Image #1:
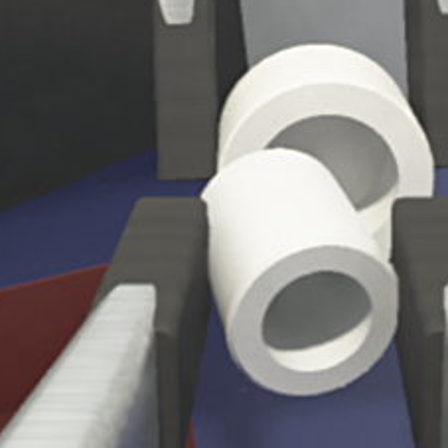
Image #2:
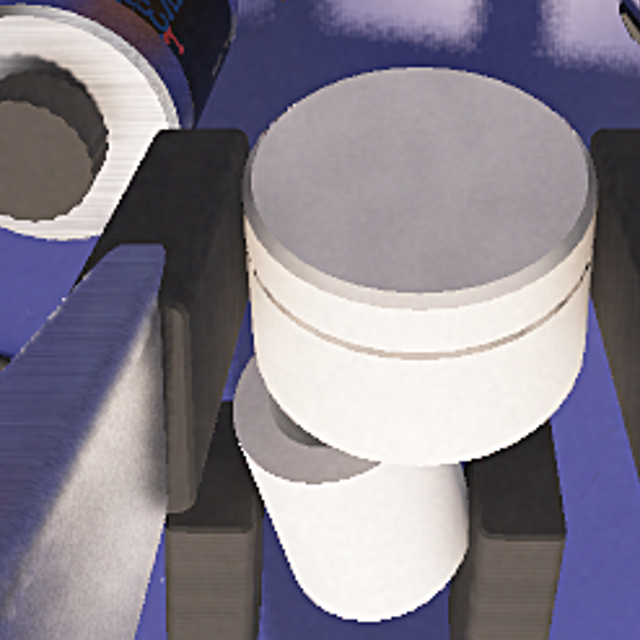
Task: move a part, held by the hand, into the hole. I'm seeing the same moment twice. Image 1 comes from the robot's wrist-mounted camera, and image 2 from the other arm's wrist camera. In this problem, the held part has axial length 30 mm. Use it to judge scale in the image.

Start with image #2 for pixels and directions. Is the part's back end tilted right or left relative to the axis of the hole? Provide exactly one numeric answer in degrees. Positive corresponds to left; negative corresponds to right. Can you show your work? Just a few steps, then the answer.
Leading end at (333,388)
20 mm back along its center line: (366,484)
If it were straight, that would be at (338,494)
The difference has a component of 28.2 px right
At about 7.6 px/mm, that's 28.2 / 7.6 = 3.7 mm
Its back end leans asin(3.7 / 20) = 11° that way, so its leading end points left
=> -11

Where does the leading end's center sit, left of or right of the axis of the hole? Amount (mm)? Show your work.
Leading end at (333,388), hole at (419,324)
Gap along the axis ≈ 11.8 mm
Pushed straight in, it lands at (330,319)
Its miss has a component of 89.6 px left
Scale that way ≈ 8.38 px/mm
Offset = 89.6 / 8.38 = 10.7 mm
=> 10.7 mm left

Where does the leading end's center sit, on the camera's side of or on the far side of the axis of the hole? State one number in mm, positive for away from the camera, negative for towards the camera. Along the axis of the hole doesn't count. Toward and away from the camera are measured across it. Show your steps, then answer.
Image #2: leading end at (333,388), hole at (419,324)
Image #1: leading end at (269,219), hole at (326,183)
Let g be the gap along the axis, d the offset away from image #2's camera, and s the offset to the right in image #2
s ≈ -10.7 mm
In image #2 it looks 7.6 mm out along the axis: 0.68 g - 0.73 d - 0.04 s = 7.6
In image #1 it looks 3.5 mm out along the axis: 0.41 g + 0.88 d + 0.23 s = 3.5
Solving: g = 11.9 mm, d = 1.2 mm
=> 1.2

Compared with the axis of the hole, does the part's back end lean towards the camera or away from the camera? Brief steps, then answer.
Leading end at (333,388)
20 mm back along its center line: (366,484)
If it were straight, that would be at (338,494)
The difference has a component of 6.9 px away from the camera
At about 6.76 px/mm, that's 6.9 / 6.76 = 1.0 mm
Its back end leans asin(1.0 / 20) = 3° that way, so its leading end points towards the camera
=> Away
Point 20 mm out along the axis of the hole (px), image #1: (338,234)
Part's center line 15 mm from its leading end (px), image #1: (291,265)
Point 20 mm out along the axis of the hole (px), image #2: (419,438)
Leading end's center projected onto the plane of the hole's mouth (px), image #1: (267,190)

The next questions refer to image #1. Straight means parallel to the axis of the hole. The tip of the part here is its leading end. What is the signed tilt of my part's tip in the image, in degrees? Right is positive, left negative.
-10°

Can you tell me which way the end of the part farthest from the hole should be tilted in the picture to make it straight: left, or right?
Left
